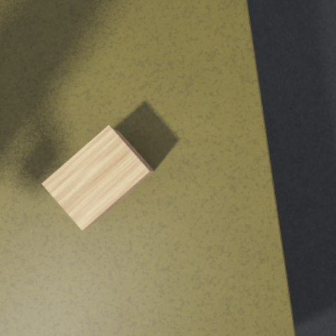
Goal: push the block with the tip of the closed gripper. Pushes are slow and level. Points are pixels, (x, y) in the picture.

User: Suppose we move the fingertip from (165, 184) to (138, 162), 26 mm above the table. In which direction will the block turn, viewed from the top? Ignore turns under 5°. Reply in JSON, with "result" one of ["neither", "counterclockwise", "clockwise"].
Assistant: {"result": "counterclockwise"}
